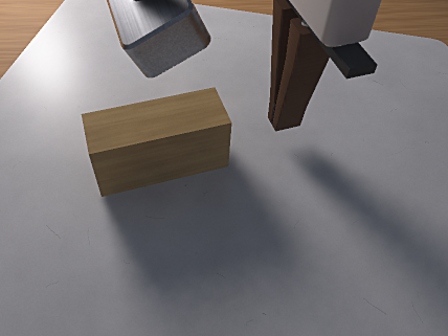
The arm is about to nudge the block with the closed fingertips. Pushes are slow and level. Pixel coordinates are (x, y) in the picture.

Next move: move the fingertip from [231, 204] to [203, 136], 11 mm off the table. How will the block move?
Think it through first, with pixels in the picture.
In the picture, it goes mostly up.
The center of mass is at [158, 141]. Projected to the push's height, it's at [159, 152].
The push's line passes right of the center of mass.
Pushing up, right of the center of mass, turns it counterclockwise.
Answer: It slides, and turns counterclockwise by about 35° (seen from above).
